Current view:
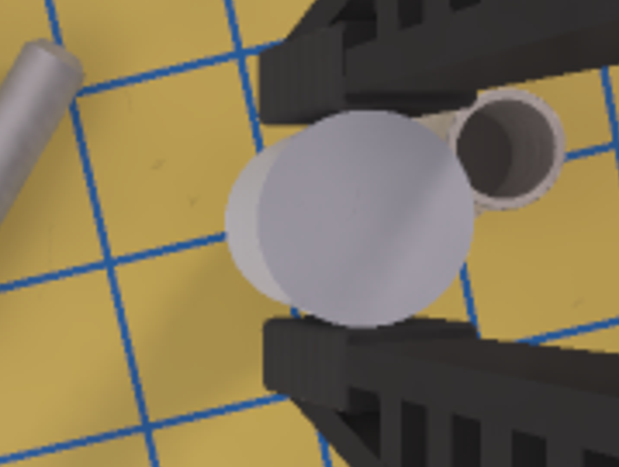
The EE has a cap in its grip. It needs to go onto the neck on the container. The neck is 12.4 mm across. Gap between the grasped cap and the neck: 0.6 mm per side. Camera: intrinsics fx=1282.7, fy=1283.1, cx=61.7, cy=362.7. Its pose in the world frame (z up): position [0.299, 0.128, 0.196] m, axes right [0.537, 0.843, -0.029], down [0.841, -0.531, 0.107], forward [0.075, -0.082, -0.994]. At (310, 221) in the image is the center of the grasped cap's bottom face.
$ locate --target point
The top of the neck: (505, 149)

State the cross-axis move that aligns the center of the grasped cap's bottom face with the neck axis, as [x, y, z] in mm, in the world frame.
[4.6, 20.9, 0.0]
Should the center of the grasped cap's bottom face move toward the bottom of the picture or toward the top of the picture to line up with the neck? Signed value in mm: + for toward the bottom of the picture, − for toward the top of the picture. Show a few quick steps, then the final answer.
Leading end at (310, 221), neck at (505, 149)
Gap along the axis ≈ 1.8 mm
Pushed straight on, it lands at (307, 221)
Its miss has a component of 71.8 px toward the bottom of the picture
Scale that way ≈ 9.78 px/mm
Offset = 71.8 / 9.78 = 7.3 mm
Final answer: -7.3
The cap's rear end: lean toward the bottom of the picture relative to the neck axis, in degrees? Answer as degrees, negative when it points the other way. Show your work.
Leading end at (310, 221)
20 mm back along its center line: (348, 220)
If it were straight, that would be at (348, 220)
The difference has a component of 0.6 px toward the top of the picture
At about 11.59 px/mm, that's 0.6 / 11.59 = 0.1 mm
Its rear end leans asin(0.1 / 20) = 0° that way
Final answer: 0
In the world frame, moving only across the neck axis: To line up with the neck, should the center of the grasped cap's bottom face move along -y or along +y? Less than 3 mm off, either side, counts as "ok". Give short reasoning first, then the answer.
Move right ≈ 20.1 mm, along [0.54, 0.84, 0.00]
Move toward the bottom of the picture ≈ -7.3 mm, along [0.84, -0.54, 0.00]
y: 20.1 × 0.84 + -7.3 × -0.54 = 20.8 mm
Final answer: +y
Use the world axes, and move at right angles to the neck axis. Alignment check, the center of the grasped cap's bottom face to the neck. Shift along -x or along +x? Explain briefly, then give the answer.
Move right ≈ 20.1 mm, along [0.54, 0.84, 0.00]
Move toward the bottom of the picture ≈ -7.3 mm, along [0.84, -0.54, 0.00]
x: 20.1 × 0.54 + -7.3 × 0.84 = 4.7 mm
Final answer: +x
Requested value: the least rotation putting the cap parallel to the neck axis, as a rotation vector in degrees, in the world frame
[0, 0, 0]
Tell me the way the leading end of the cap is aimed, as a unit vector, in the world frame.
[0.00, 0.00, -1.00]
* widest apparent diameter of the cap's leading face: 174 px
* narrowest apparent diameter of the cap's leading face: 169 px
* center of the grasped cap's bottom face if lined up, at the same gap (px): (511, 148)
